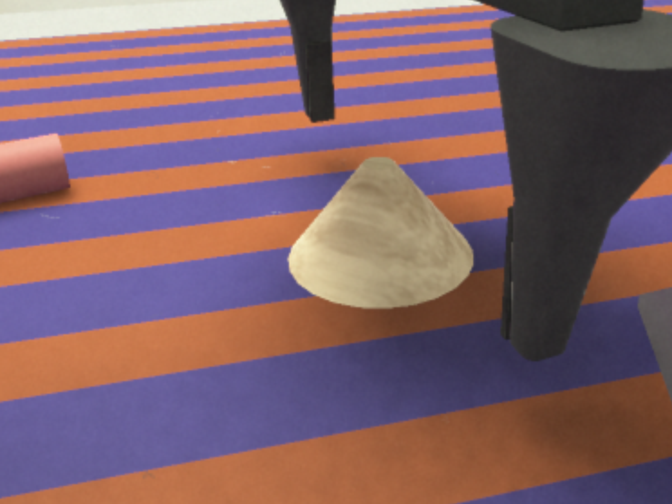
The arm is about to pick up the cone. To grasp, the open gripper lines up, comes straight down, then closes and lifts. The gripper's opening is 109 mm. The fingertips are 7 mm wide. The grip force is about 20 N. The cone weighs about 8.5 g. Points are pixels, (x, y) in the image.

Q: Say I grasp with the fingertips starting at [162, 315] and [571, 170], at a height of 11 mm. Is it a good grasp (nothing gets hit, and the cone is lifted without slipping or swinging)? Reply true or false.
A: false
